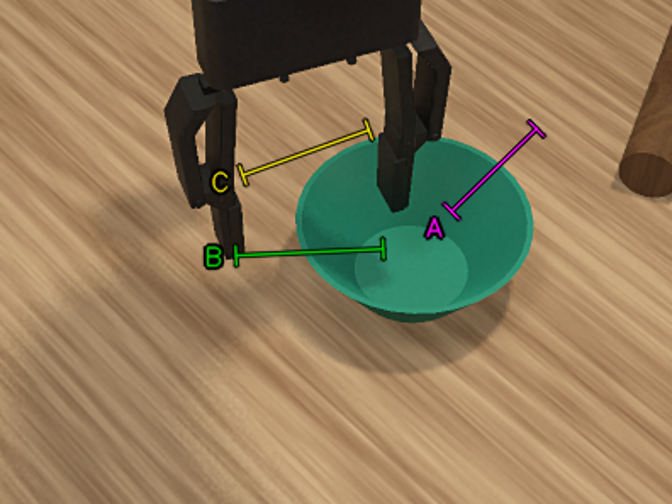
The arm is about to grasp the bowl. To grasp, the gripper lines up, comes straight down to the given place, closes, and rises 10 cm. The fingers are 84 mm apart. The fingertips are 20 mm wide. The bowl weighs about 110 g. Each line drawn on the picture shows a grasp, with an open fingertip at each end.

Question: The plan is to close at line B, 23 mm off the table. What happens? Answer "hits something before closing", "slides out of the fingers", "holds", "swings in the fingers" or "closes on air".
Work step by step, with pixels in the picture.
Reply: Open fingertips: (236, 255) and (383, 248)
Way in: clear.
The fingers overlap it by 26 mm from their tips.
Width at the pads: 22 mm
Once gripped, the pads press on it about 15° from head-on.
Weight: about 110 g
Center of mass: (412, 249), 57 mm horizontally from the middle of where it's gripped
That's more twist than the pads can resist.
Answer: swings in the fingers
